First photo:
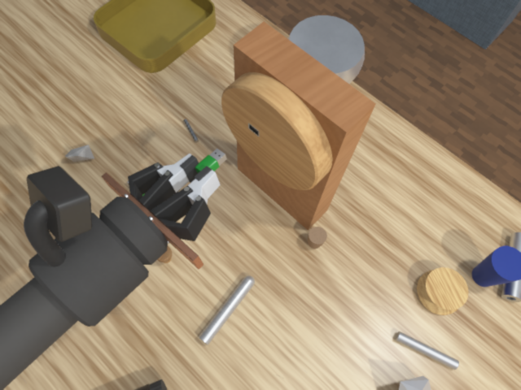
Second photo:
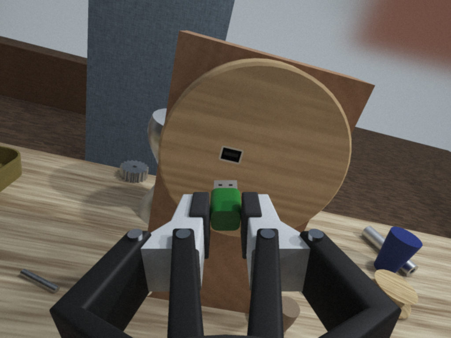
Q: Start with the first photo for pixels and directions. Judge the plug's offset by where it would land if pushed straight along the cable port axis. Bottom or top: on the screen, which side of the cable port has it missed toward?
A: top
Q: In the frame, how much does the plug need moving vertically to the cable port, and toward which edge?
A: 2.8 mm, toward the bottom edge
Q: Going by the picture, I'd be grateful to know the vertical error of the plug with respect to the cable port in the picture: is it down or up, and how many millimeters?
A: Up, 2.8 mm
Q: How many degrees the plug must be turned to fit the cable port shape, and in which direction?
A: 14° clockwise
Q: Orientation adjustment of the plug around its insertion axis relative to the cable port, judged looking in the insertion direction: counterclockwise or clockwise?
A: clockwise
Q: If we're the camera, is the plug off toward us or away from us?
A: away from us
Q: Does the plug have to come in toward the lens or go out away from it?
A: in
